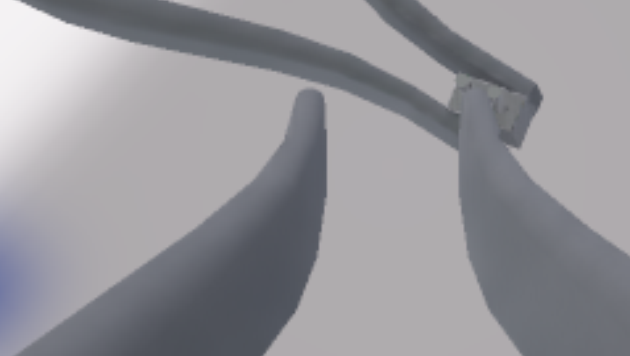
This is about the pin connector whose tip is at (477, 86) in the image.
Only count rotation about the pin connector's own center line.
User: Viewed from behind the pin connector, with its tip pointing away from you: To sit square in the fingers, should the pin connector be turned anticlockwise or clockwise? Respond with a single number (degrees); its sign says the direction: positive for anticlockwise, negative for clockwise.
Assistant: +10
